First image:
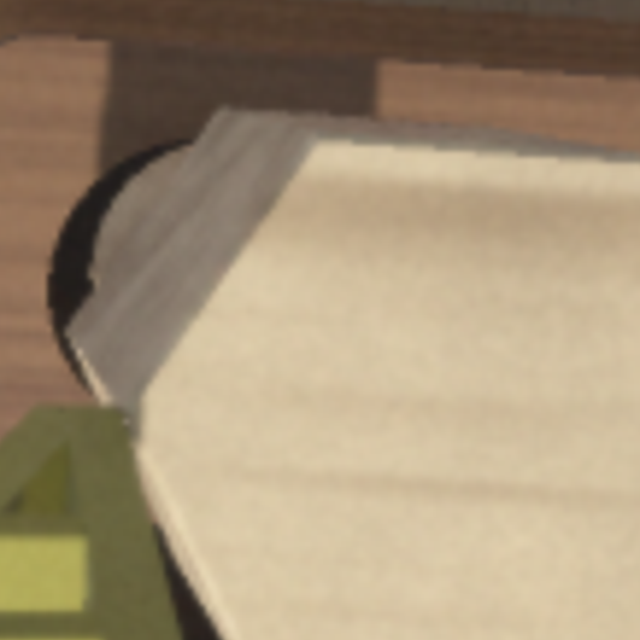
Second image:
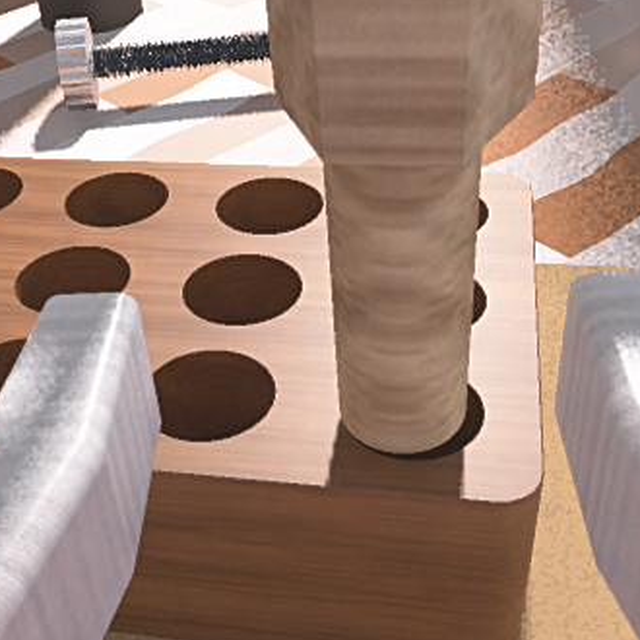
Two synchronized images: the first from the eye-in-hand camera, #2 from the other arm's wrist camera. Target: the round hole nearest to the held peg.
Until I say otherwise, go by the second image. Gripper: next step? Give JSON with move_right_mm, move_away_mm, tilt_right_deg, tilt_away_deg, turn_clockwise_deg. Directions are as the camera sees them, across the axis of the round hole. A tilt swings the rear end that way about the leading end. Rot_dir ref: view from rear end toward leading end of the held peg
{"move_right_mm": 1.9, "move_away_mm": 1.8, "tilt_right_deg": 1, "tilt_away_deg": 6, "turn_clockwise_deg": 0}
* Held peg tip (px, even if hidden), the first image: (224, 272)
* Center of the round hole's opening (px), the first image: (200, 289)
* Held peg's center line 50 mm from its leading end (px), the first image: (302, 326)
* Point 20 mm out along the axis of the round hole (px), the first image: (220, 334)
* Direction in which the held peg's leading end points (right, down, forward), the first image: [-0.02, -0.12, 0.99]
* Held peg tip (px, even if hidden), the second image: (402, 411)
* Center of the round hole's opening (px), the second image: (412, 409)
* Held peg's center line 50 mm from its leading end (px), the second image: (401, 194)
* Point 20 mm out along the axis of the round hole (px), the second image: (415, 325)
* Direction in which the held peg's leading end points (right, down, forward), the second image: [0.10, 0.72, 0.69]
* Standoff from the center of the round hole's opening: 1.1 mm
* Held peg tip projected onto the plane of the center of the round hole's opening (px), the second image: (402, 415)
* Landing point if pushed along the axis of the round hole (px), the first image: (223, 269)
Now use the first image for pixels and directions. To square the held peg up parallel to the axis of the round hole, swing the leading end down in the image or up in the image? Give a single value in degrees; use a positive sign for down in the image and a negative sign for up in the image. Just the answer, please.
-6
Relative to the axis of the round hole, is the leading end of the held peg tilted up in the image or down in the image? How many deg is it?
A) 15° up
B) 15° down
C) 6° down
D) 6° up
C
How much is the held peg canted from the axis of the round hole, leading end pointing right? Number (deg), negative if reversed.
-1
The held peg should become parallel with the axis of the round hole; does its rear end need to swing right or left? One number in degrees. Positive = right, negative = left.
-1
